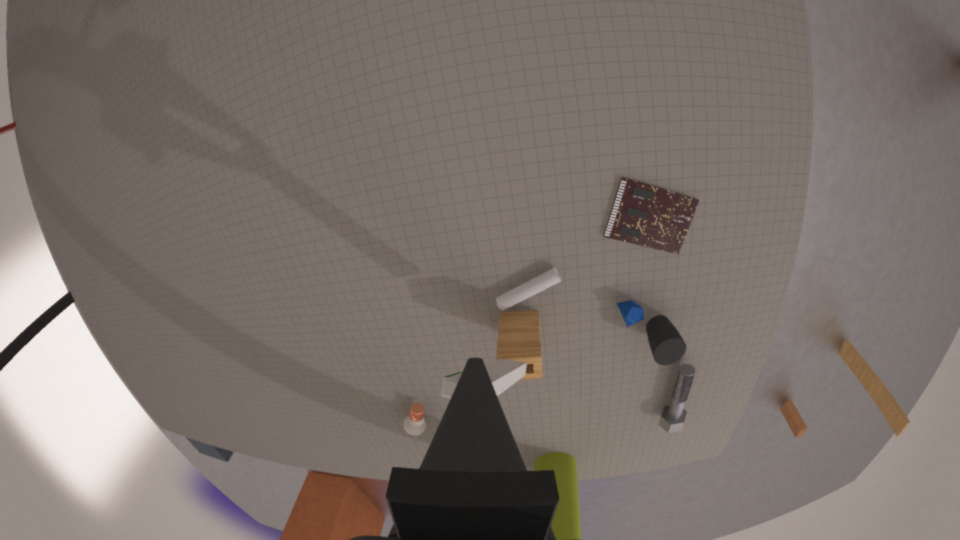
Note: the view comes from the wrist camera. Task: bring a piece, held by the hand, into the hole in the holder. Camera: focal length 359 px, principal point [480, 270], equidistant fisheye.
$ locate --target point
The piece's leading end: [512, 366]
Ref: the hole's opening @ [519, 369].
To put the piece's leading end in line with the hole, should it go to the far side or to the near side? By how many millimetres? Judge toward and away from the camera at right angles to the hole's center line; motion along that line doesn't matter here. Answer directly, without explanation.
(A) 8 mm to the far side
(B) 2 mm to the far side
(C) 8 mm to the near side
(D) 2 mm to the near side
A
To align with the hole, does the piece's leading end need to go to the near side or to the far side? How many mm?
far side, 8 mm
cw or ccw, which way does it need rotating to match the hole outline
ccw
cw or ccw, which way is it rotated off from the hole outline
cw
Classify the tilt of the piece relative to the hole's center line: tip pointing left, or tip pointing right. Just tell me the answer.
right
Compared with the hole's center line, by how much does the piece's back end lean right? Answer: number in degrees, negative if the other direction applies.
-10
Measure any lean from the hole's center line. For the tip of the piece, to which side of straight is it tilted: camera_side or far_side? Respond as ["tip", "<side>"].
["tip", "far_side"]
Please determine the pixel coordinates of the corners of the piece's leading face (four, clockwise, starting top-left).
[501, 360], [525, 364], [523, 372], [500, 369]
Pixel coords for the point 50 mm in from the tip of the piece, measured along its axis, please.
[493, 376]
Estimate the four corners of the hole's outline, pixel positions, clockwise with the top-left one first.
[504, 365], [533, 363], [533, 373], [506, 374]
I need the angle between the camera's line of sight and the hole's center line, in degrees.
45°
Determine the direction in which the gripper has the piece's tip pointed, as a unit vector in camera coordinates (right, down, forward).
[0.28, 0.16, 0.95]
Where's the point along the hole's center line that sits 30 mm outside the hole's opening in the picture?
[518, 403]
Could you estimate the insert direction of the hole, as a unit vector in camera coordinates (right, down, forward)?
[0.09, -0.48, 0.87]
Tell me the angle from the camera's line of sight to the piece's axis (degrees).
13°
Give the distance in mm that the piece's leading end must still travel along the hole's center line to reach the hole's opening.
6 mm
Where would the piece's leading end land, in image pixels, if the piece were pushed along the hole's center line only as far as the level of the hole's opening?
[512, 359]
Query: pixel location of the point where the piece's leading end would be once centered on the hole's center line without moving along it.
[519, 376]
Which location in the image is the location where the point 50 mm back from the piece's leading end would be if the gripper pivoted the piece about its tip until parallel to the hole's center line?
[509, 431]
